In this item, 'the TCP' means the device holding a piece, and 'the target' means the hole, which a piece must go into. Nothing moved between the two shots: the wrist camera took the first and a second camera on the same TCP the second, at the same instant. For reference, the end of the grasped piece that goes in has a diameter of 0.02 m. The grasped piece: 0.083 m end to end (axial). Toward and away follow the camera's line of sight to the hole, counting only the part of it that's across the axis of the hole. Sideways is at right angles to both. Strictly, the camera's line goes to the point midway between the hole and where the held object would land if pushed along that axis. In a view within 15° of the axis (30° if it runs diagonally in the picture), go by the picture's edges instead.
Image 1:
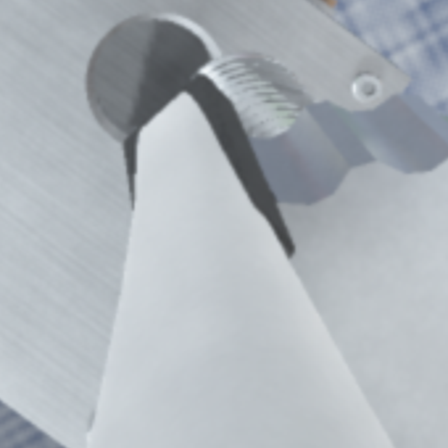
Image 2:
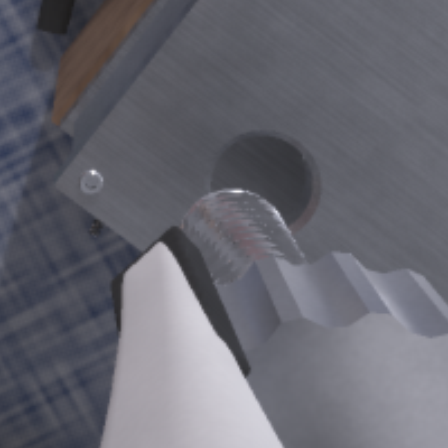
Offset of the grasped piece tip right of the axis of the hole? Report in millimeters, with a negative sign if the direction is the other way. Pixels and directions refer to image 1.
9.6

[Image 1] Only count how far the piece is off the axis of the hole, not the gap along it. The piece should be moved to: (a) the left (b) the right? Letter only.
a

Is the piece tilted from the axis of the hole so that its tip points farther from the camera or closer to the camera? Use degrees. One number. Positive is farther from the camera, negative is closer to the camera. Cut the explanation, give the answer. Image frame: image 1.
0

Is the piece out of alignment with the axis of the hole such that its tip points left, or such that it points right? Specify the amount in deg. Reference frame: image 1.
0 degrees
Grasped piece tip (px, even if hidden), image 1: x=242, y=116
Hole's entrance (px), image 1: x=156, y=82
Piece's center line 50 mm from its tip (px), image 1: x=332, y=267
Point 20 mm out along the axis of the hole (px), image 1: x=172, y=121
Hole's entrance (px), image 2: x=262, y=186
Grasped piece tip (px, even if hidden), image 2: x=231, y=240
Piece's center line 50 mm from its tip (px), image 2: x=286, y=378
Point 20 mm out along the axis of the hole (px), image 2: x=281, y=220
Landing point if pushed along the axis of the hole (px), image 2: x=214, y=196
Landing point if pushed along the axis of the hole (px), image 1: x=214, y=69
